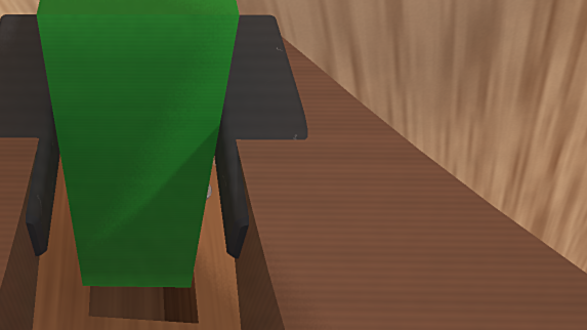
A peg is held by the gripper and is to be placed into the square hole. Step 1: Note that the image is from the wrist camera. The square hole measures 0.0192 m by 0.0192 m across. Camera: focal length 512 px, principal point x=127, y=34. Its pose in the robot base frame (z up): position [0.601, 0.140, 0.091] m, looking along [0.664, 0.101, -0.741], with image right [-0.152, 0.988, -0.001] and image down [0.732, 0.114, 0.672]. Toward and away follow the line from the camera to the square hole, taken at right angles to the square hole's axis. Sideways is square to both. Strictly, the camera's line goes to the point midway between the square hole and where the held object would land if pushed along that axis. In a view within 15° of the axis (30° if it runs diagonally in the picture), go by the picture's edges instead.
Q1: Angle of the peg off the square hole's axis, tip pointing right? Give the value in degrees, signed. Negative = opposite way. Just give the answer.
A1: 10
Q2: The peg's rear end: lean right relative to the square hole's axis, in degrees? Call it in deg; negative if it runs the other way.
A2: -10
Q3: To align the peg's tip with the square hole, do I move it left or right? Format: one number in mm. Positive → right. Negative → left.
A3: 3.0
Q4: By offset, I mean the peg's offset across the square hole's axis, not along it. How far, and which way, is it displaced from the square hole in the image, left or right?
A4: 3.0 mm left
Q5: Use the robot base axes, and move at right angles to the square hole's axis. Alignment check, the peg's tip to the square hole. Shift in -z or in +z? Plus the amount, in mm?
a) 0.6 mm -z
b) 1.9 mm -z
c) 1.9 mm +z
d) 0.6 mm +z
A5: d
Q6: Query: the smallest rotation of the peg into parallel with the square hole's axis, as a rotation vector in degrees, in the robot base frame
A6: [0, 0, -11]
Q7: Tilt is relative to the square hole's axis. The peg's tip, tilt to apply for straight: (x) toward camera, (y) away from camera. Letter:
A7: x
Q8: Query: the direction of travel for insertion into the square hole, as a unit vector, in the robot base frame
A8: [1.00, -0.02, 0.00]
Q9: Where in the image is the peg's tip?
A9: x=136, y=234
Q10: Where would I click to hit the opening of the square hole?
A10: x=143, y=263
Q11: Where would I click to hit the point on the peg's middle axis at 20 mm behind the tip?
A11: x=136, y=169
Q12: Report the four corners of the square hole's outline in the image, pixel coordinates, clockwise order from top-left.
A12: x=94, y=210, x=188, y=219, x=198, y=323, x=88, y=316
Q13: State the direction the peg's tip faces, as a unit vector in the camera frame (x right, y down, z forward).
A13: [0.01, 0.74, 0.67]
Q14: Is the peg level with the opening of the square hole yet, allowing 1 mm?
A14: no
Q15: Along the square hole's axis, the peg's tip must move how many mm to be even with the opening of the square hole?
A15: 9.5 mm
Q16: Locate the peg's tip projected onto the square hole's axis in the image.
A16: x=154, y=239
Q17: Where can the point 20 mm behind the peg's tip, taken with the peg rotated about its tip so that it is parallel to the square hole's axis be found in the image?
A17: x=162, y=170
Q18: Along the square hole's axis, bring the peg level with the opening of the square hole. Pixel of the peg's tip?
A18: x=127, y=258
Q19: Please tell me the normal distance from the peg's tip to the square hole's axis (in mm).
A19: 3.1 mm
